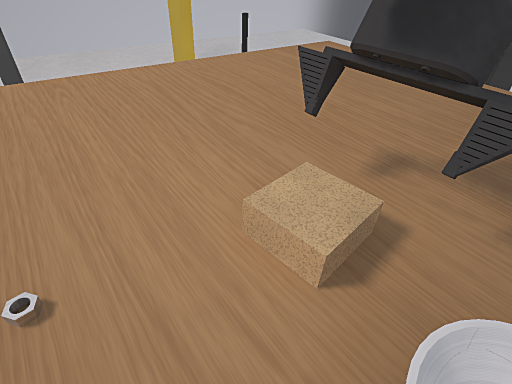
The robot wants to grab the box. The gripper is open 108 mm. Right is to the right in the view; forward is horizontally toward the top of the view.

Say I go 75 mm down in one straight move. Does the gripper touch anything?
Yes
